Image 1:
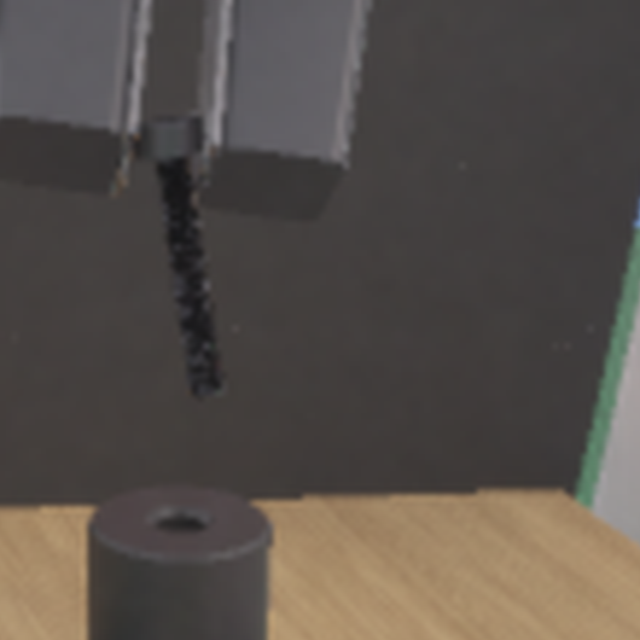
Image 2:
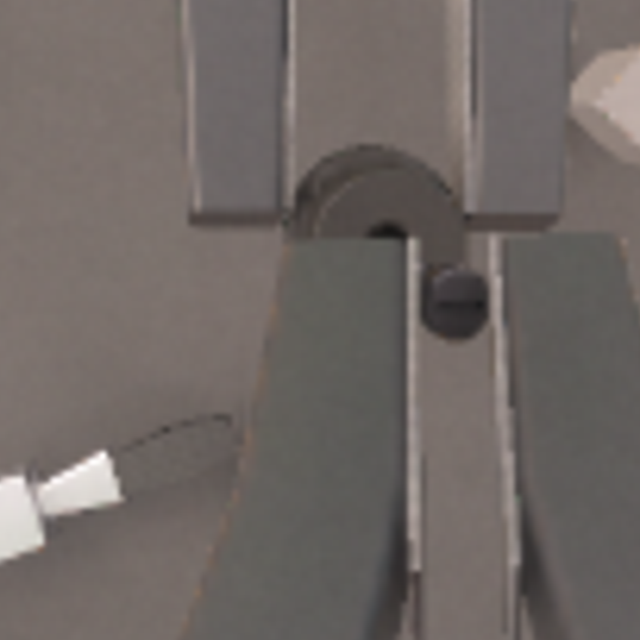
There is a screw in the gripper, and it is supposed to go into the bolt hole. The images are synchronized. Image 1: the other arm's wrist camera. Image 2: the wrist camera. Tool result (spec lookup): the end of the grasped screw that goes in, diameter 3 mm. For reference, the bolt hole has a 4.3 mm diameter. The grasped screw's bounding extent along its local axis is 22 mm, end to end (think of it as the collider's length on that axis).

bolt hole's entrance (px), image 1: x=180, y=518
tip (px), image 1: x=207, y=392
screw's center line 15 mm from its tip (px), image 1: x=179, y=208
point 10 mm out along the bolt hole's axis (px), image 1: x=183, y=404
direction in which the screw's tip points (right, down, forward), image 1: [0.15, 0.97, 0.21]
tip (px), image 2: x=383, y=254
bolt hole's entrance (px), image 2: x=390, y=249
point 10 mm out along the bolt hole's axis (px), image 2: x=401, y=260
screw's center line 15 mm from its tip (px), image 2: x=432, y=287
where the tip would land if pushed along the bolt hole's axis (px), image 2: x=371, y=242
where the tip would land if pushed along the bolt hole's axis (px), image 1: x=203, y=522
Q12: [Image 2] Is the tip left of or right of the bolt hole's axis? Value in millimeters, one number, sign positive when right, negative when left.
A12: -1.8
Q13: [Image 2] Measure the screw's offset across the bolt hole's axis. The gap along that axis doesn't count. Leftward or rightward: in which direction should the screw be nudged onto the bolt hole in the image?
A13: Rightward
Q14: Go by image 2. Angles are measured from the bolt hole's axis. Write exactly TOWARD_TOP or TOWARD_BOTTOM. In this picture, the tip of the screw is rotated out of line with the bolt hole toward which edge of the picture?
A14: TOWARD_TOP
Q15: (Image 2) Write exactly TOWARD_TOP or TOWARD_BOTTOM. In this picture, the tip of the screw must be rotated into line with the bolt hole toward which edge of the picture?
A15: TOWARD_BOTTOM
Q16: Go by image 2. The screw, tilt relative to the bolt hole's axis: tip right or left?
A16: left
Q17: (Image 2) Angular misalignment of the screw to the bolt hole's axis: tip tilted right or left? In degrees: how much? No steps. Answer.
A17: 10° left
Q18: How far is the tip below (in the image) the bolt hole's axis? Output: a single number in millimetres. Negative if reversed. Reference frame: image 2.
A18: -0.7
